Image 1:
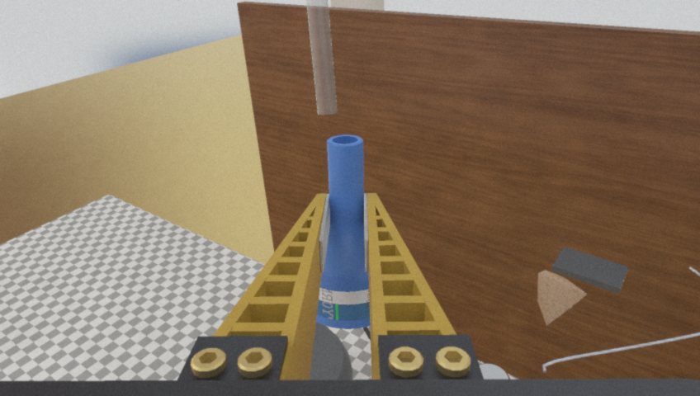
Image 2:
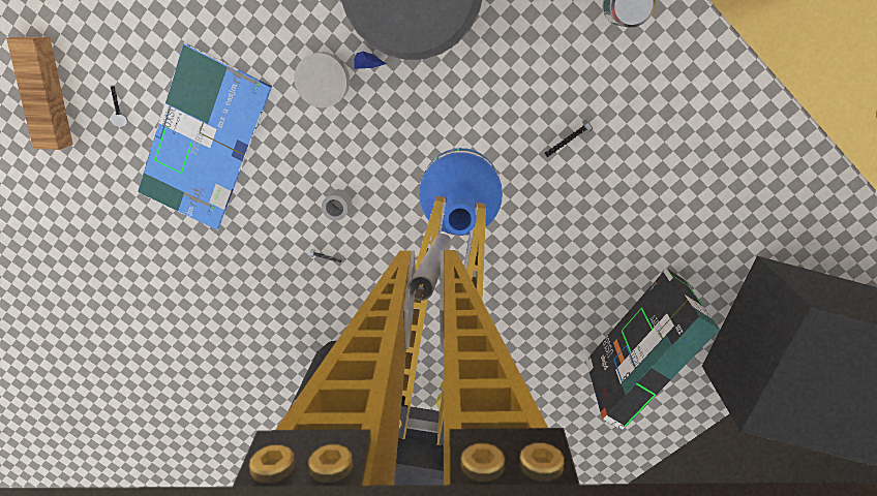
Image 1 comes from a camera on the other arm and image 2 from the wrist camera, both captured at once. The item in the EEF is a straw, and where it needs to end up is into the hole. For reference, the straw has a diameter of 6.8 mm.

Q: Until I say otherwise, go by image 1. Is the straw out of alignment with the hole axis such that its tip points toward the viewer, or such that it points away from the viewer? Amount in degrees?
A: 7° toward

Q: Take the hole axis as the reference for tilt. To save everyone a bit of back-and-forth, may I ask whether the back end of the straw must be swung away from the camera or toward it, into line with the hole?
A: Toward

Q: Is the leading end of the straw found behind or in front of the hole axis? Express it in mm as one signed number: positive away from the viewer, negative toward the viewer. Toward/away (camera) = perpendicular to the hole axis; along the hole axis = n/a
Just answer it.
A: -6.9
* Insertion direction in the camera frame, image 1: [0.02, 0.91, 0.41]
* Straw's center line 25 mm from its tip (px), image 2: [437, 253]
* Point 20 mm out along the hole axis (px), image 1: [343, 83]
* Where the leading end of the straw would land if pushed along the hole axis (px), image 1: [329, 146]
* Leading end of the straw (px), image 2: [442, 242]
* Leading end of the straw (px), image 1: [327, 113]
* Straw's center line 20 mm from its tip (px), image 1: [321, 51]

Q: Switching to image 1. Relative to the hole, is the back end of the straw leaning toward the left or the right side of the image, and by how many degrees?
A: Toward the left side, 3 degrees

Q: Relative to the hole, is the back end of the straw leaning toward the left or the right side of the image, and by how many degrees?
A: Toward the left side, 3 degrees
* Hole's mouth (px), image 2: [459, 219]
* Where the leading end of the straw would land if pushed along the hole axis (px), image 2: [443, 234]
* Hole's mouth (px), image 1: [345, 139]
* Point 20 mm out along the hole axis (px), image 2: [459, 232]
